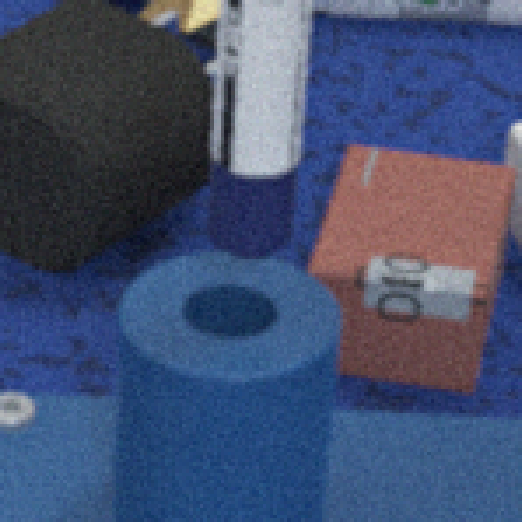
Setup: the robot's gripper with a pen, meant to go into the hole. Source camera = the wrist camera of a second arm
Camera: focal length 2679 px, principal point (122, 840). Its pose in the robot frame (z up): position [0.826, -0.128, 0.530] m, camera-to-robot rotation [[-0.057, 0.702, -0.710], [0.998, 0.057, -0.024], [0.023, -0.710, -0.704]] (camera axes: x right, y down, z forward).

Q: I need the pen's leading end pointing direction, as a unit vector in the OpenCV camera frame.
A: [-0.02, 0.71, 0.70]
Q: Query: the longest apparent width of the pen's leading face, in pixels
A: 65
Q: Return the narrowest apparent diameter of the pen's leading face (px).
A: 35
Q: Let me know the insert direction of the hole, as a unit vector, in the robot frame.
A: [0.00, 0.00, -1.00]
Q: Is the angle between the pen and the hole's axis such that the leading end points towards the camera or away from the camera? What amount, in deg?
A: 0 degrees
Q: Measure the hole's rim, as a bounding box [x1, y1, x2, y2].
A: [182, 284, 278, 338]
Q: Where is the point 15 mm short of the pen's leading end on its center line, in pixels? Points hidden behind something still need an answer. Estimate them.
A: (258, 106)
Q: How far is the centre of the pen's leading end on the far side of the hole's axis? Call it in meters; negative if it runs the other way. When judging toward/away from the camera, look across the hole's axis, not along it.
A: 0.001
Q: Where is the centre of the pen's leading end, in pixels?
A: (249, 241)
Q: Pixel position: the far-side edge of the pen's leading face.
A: (250, 223)
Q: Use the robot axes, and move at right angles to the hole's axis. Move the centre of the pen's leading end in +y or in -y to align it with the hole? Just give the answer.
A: -y
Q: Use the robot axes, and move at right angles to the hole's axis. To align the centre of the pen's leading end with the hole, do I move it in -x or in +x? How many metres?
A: 0.001 m +x
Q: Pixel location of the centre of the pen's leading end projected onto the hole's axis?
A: (234, 244)
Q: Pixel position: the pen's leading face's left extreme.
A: (217, 239)
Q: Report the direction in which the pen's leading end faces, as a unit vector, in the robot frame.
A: [0.00, 0.00, -1.00]
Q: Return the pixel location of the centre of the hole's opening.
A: (230, 311)
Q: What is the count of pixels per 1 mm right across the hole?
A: 9.8
